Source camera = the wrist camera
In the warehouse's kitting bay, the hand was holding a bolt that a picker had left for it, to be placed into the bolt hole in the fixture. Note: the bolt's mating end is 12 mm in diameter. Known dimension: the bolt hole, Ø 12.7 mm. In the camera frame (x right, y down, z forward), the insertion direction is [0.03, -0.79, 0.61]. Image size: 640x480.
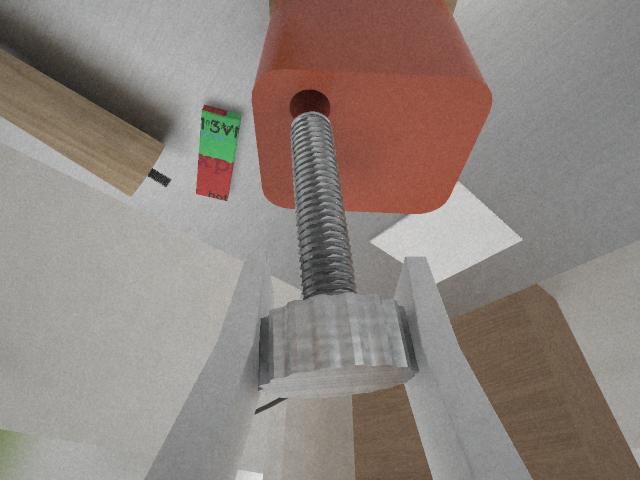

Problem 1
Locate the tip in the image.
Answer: x=310, y=127
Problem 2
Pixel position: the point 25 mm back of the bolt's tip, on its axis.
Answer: x=318, y=196
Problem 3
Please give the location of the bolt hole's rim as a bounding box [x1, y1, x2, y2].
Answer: [289, 89, 330, 126]
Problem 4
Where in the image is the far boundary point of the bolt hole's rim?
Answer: x=309, y=126
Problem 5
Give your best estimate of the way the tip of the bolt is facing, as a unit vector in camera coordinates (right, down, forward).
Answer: [-0.08, -0.84, 0.54]
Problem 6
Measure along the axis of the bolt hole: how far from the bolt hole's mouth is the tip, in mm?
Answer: 11.7 mm
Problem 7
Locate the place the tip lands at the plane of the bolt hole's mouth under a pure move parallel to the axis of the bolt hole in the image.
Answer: x=312, y=104
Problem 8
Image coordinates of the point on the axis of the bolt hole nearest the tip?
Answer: x=308, y=131
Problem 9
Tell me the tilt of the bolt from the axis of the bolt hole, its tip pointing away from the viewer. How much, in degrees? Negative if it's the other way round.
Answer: -5
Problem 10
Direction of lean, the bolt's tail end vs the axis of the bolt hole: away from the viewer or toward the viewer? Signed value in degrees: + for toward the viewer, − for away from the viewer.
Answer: -5
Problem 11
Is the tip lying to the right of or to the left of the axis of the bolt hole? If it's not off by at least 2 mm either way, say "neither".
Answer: neither
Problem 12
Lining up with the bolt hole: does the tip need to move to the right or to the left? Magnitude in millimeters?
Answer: 0.6 mm left
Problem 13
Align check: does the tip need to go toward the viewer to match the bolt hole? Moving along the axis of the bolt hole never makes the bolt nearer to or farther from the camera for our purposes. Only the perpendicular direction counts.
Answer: no
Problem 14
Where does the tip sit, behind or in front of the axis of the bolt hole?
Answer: in front
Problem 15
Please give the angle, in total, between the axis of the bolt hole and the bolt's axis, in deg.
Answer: 8
